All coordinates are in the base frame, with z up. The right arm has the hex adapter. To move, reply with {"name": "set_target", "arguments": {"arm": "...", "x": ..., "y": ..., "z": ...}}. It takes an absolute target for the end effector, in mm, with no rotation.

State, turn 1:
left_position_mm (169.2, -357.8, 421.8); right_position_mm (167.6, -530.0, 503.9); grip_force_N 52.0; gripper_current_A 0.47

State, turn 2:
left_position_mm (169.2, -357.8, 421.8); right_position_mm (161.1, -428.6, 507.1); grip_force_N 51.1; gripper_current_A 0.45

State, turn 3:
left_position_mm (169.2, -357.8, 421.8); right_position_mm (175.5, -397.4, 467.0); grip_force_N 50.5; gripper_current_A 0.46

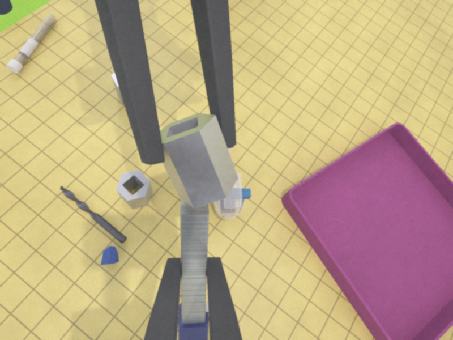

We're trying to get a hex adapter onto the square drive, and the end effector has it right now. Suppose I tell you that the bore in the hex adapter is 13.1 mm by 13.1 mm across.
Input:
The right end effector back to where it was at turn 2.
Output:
{"name": "set_target", "arguments": {"arm": "right", "x": 161.1, "y": -428.6, "z": 507.1}}
